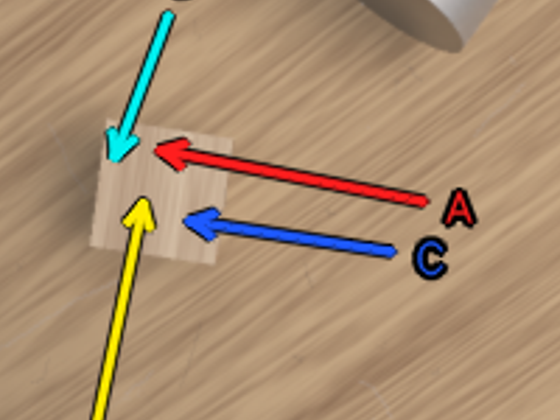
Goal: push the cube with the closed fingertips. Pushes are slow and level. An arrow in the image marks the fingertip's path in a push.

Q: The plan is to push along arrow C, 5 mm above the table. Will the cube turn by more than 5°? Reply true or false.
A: true
